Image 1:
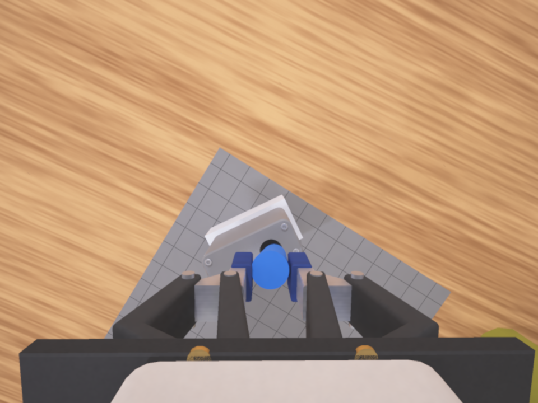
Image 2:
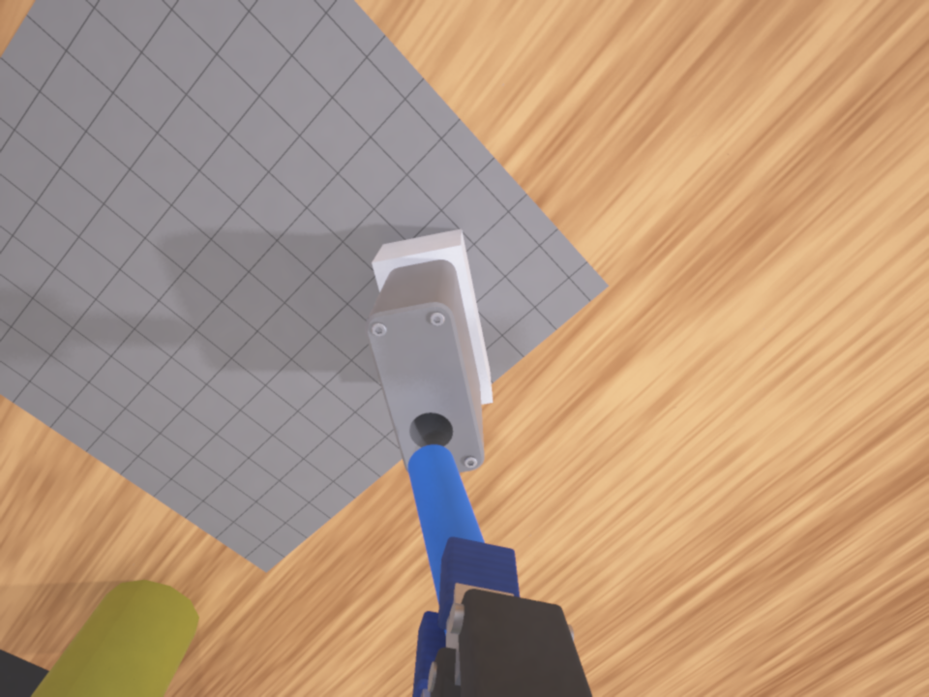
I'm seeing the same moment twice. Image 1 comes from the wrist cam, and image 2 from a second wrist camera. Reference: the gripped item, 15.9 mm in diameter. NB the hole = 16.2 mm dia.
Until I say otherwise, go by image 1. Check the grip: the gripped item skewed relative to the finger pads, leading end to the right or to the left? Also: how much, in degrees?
right, 4°
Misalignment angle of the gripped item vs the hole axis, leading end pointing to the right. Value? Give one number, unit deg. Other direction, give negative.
2
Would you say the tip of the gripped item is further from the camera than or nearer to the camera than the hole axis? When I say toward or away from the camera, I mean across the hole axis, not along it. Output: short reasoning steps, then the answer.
Image 1: leading end at [274, 256], hole at [271, 250]
Image 2: leading end at [430, 464], hole at [431, 431]
Let g be the gap along the axis, d the offset away from image 1's camera, and s the offset to the right in image 1
s ≈ 1.5 mm
In image 1 it looks 4.0 mm out along the axis: 0.28 g + 0.96 d - 0.01 s = 4.0
In image 2 it looks 11.1 mm out along the axis: 0.55 g + 0.84 s = 11.1
Solving: g = 17.9 mm, d = -1.0 mm
Final answer: nearer
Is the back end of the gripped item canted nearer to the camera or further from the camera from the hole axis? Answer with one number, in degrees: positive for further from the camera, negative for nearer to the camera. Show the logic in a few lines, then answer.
If it were straight, the gripped item would be seen about 18° from end-on
It's seen about 5° from end-on
Its back end leans 18 - 5 = 13° nearer to the camera, so its leading end points further from the camera
Final answer: -13
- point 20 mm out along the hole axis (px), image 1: [272, 259]
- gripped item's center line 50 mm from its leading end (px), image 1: [271, 264]
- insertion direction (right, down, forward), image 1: [-0.03, -0.11, 0.99]
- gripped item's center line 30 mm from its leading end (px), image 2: [449, 525]
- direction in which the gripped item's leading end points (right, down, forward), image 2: [-0.23, -0.37, 0.90]
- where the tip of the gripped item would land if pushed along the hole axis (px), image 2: [433, 435]
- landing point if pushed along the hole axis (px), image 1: [273, 248]
